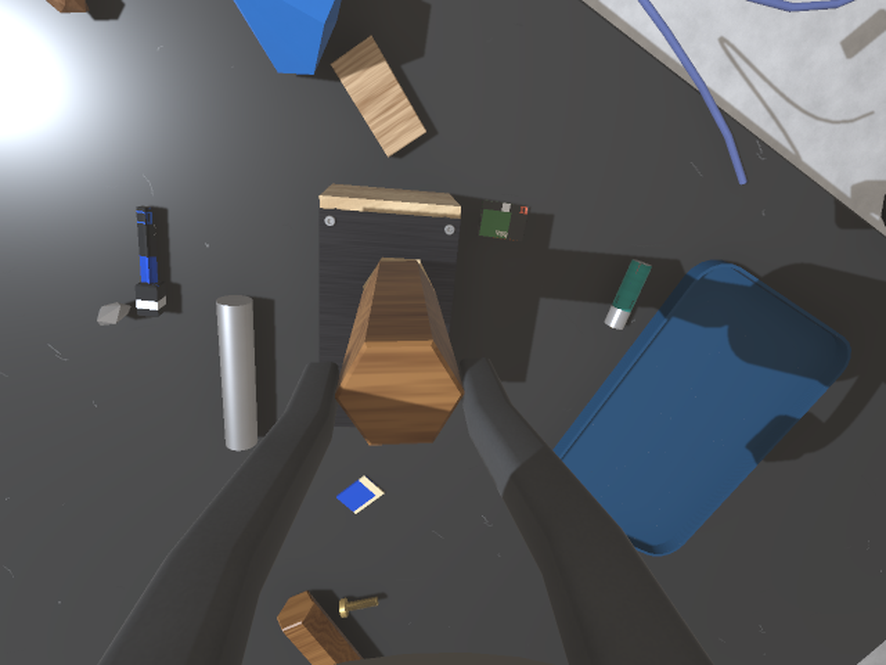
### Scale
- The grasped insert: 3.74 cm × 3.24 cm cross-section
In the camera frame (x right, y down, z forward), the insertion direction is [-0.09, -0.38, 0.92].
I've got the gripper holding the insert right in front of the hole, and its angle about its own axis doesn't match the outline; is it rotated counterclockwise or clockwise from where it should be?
It's rotated 4° counterclockwise from where it should be.
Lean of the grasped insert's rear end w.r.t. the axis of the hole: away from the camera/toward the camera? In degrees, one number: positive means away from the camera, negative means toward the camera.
-4
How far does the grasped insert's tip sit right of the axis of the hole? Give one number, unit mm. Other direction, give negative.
0.0
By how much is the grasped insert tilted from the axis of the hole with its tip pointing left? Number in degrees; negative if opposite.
-1
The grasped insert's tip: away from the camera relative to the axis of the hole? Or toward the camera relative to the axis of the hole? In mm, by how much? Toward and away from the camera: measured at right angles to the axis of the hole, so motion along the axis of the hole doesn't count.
away, 0.2 mm
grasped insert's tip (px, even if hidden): [399, 291]
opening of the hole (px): [399, 289]
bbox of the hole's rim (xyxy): [364, 257, 433, 319]
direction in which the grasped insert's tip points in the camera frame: [-0.08, -0.32, 0.94]
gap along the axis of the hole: 2.9 mm
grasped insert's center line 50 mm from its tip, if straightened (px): [400, 327]
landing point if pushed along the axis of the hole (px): [399, 289]
